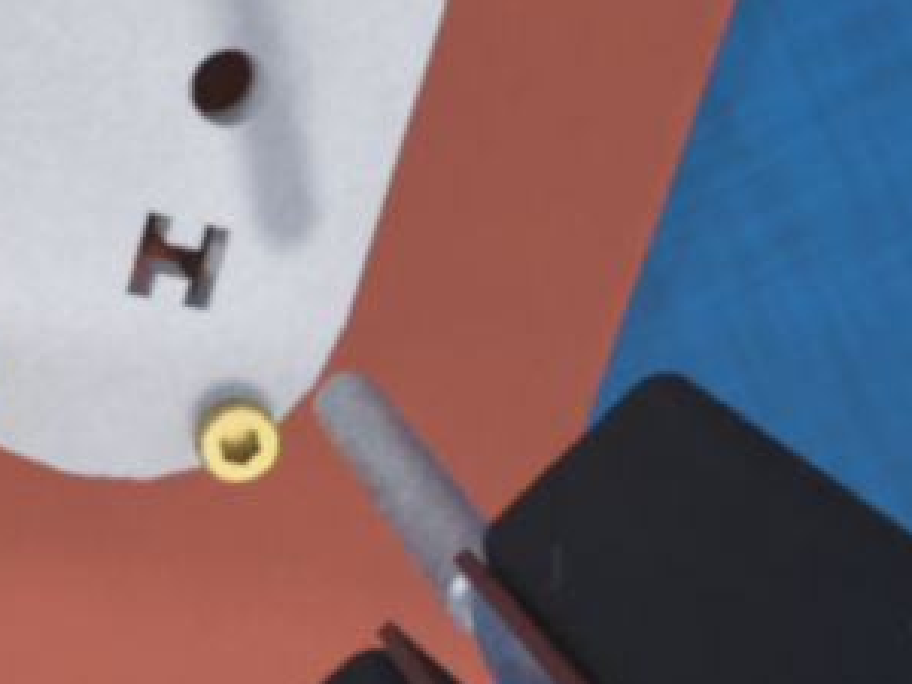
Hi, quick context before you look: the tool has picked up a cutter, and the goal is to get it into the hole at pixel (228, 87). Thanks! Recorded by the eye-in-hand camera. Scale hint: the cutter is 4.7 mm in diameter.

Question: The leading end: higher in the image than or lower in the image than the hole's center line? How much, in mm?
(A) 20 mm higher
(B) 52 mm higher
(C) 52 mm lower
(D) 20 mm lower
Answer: D
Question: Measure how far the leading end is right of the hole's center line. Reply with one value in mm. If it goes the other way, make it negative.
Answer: 7
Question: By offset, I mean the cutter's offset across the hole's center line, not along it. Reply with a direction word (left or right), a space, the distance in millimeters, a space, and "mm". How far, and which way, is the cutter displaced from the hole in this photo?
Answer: right 7 mm
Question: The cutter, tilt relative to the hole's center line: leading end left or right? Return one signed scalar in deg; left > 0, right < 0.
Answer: -1
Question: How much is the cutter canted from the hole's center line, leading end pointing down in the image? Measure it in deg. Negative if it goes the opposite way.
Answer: -1
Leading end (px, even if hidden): (346, 401)
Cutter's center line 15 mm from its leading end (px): (406, 483)
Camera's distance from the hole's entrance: 14.6 cm
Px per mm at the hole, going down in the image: 13.7
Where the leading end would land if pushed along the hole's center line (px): (306, 356)
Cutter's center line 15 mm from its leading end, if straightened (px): (413, 478)
